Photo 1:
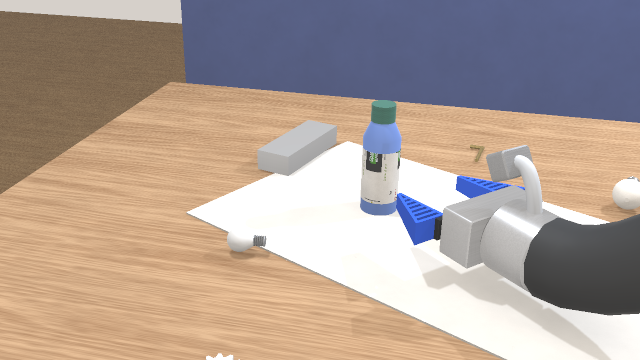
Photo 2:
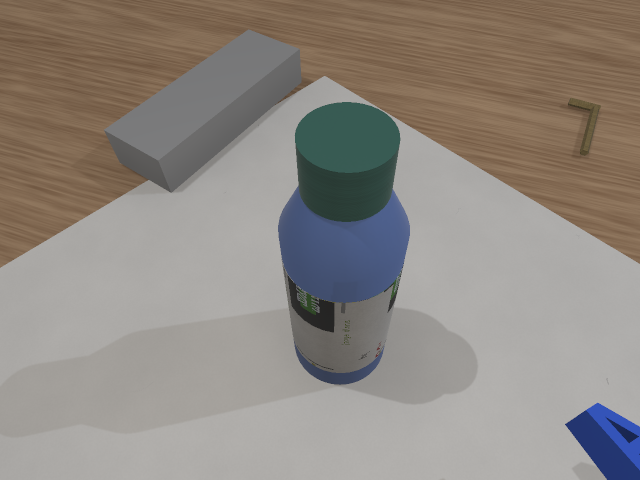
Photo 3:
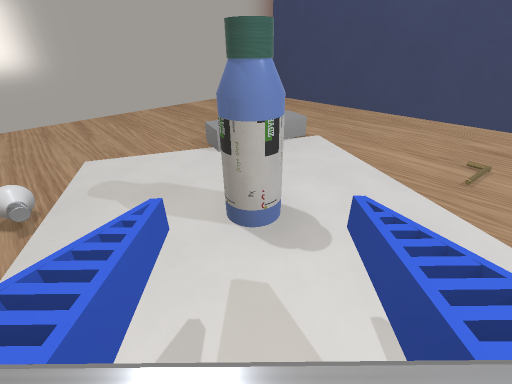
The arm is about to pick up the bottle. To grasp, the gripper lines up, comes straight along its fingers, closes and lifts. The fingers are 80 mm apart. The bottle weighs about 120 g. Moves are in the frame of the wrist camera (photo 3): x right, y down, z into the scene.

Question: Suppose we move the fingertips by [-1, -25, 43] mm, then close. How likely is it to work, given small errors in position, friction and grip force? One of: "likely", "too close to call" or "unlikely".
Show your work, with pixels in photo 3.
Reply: Open fingertips: [188, 167] and [321, 165]
Their height above the table: 53 mm
Way in: clear.
Between the pads: nothing. They close 9 mm short of it.
Answer: unlikely
